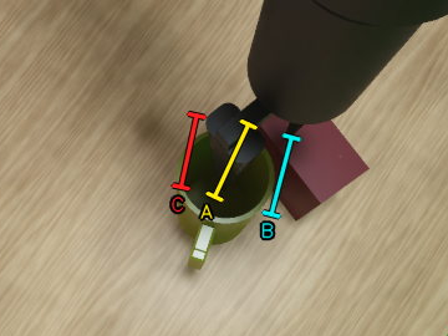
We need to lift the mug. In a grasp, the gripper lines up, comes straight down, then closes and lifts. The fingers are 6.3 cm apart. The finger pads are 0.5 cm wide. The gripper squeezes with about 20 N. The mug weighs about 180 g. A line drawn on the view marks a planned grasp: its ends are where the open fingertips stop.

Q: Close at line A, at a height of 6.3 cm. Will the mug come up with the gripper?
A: Yes
